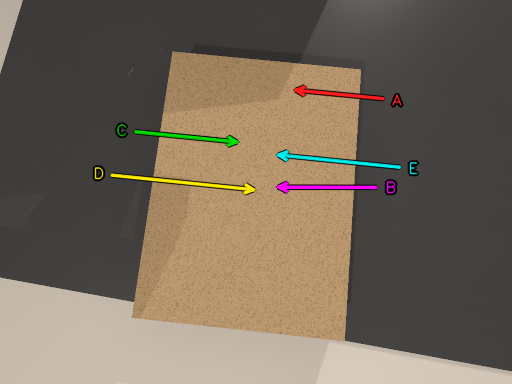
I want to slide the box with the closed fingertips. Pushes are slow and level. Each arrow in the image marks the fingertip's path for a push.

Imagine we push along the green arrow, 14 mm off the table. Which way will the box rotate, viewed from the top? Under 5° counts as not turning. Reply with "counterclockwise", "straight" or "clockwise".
clockwise
